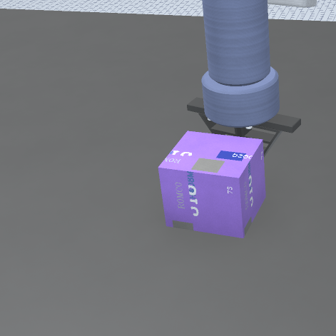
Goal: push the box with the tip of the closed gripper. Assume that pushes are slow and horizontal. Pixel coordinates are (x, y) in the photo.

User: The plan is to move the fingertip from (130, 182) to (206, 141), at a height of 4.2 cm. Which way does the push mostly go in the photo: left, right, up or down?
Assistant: right

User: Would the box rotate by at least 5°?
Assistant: Yes
